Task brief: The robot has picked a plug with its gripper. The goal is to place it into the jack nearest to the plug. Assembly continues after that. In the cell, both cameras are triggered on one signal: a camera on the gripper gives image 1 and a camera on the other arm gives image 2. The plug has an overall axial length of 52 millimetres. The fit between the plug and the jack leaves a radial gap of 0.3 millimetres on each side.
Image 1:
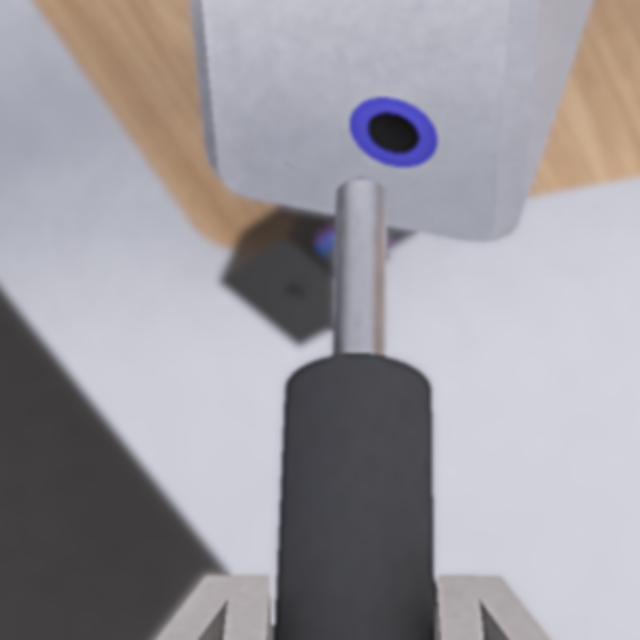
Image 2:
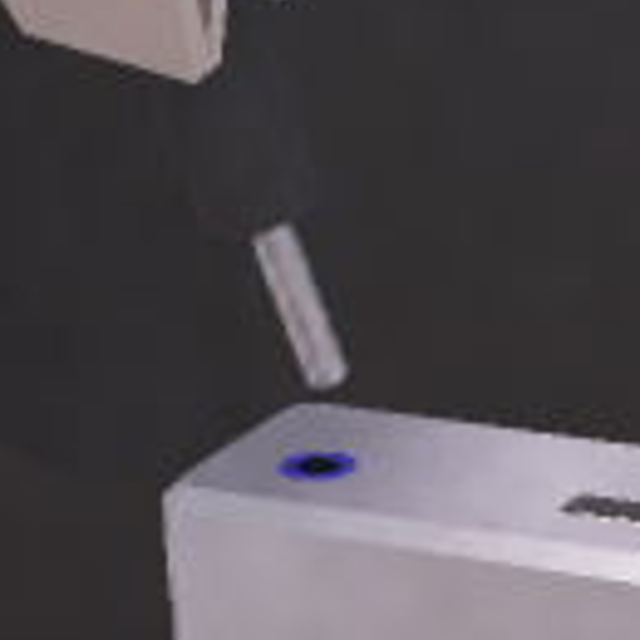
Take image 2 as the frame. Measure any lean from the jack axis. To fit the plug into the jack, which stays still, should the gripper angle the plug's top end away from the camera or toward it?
Angle the top end 9 degrees away from the camera.
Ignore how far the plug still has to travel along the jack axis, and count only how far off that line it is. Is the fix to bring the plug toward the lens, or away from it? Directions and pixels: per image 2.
Away from the lens, 0.9 mm.
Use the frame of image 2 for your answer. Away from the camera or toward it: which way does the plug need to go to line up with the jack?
away
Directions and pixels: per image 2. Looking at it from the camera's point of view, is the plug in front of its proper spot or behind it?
front
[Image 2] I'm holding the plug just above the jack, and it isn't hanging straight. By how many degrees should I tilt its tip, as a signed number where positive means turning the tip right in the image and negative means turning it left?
-16°
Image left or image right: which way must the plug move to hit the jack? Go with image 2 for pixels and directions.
Image left
